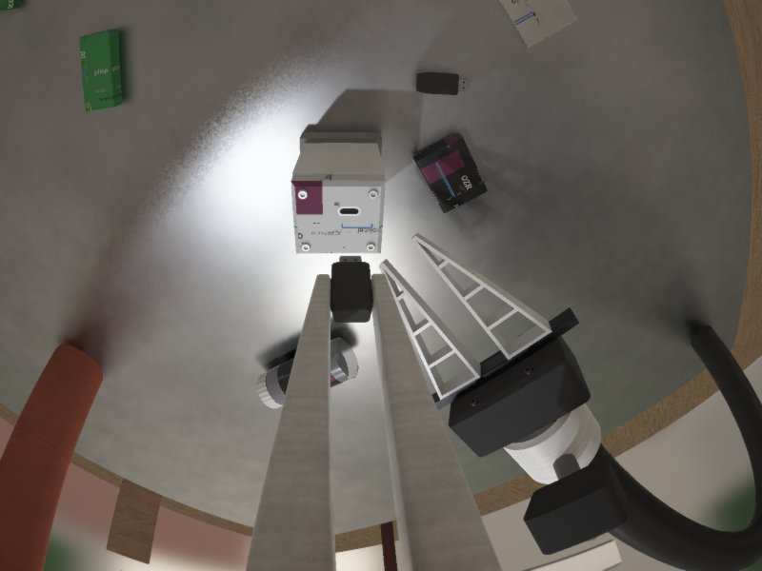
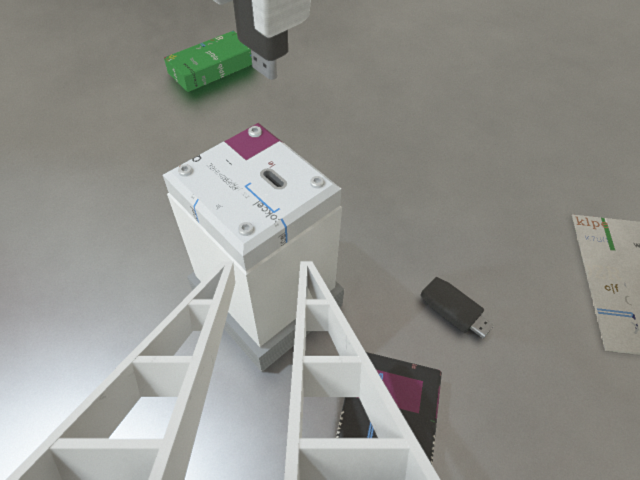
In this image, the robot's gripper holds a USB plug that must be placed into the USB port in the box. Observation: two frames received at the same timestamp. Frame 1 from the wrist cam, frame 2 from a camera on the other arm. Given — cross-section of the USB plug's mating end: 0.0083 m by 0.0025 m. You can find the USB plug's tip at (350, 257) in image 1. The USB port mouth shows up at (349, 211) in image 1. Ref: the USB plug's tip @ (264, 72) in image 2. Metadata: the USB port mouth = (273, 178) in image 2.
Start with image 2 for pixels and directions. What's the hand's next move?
It's lined up and straight, so guide it straight in.
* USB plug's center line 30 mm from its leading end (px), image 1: (351, 312)
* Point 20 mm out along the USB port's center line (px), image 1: (349, 233)
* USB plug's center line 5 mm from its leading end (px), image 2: (263, 53)
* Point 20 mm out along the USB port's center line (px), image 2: (269, 129)
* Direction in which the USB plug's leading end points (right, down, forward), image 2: [-0.02, 0.60, 0.80]
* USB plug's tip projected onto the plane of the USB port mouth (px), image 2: (273, 179)
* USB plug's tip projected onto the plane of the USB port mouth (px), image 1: (349, 211)
